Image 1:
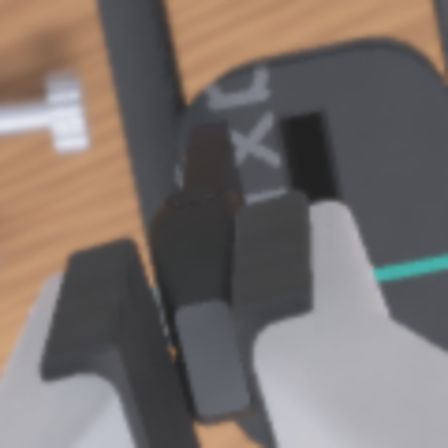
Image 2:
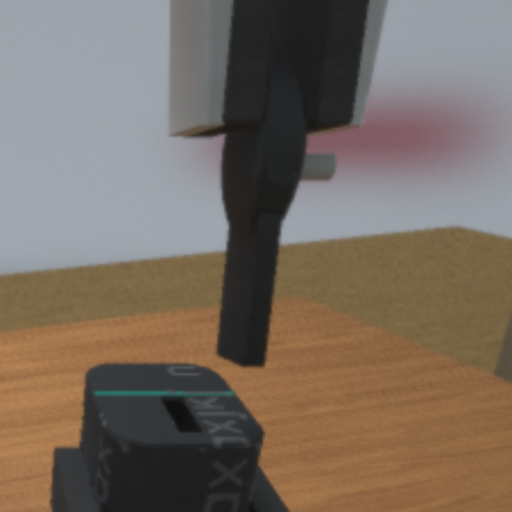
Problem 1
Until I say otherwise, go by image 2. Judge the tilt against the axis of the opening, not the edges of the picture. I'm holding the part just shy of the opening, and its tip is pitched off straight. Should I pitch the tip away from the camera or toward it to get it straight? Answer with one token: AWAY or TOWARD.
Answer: AWAY

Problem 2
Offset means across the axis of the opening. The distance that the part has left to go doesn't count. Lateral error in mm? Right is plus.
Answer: 7.4 mm

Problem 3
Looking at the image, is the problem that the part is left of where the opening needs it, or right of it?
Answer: It's right of it.

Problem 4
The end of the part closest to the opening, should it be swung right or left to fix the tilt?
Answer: It should be swung left.

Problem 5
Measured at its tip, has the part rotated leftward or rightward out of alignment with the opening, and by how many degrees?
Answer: Rightward, 4°
